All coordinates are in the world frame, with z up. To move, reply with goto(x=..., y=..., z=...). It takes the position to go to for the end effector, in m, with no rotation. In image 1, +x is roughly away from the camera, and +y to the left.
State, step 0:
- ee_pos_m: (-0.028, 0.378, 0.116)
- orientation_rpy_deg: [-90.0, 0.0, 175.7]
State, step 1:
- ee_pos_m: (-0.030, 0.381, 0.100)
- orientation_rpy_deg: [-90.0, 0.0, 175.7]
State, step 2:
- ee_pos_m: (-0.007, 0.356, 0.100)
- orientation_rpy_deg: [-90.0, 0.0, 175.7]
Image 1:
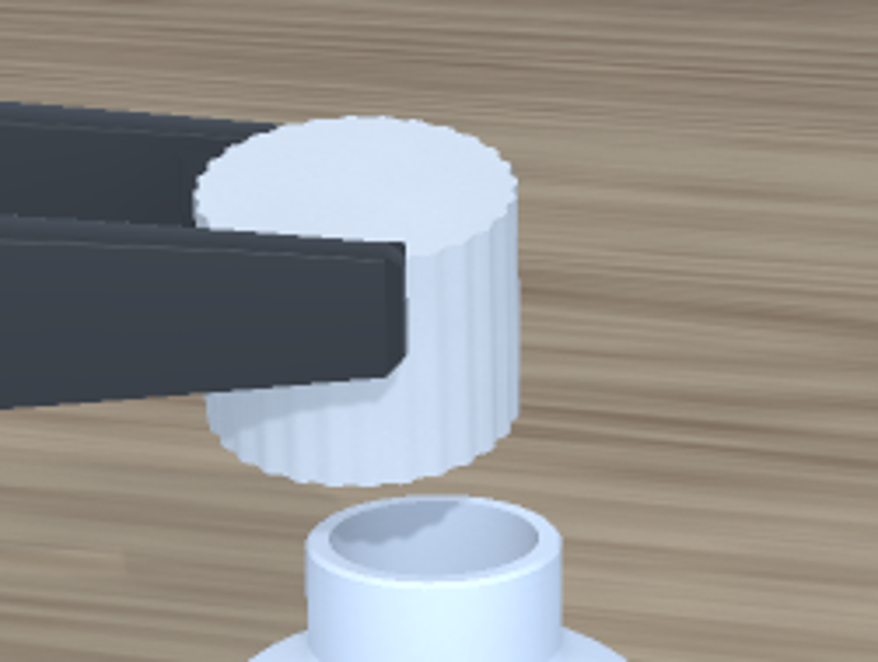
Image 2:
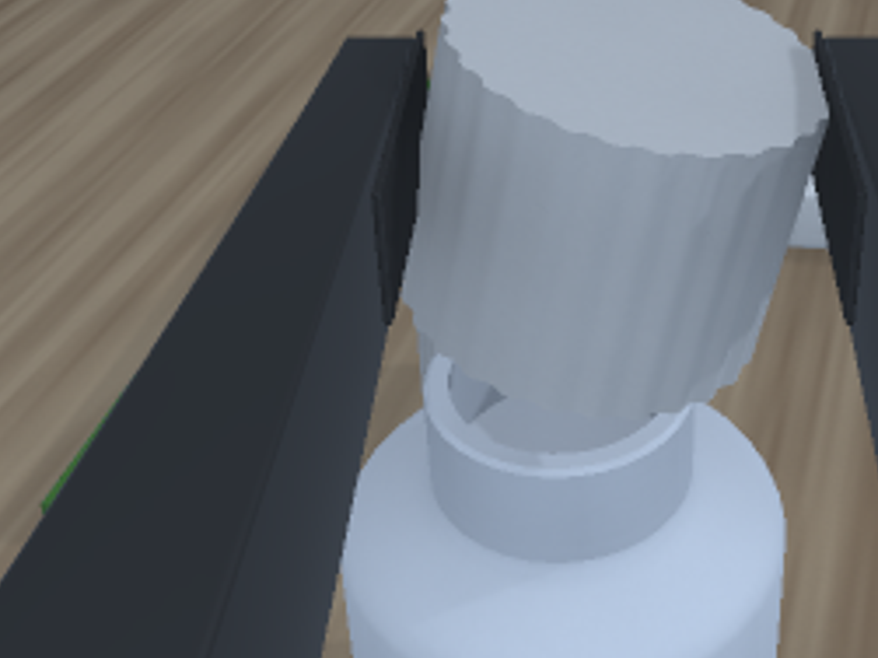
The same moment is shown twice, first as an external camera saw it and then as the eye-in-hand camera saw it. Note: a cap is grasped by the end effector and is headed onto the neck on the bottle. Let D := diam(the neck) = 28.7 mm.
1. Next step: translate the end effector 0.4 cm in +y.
goto(x=-0.007, y=0.360, z=0.100)

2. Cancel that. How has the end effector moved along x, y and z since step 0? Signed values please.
(0.021, -0.022, -0.016)
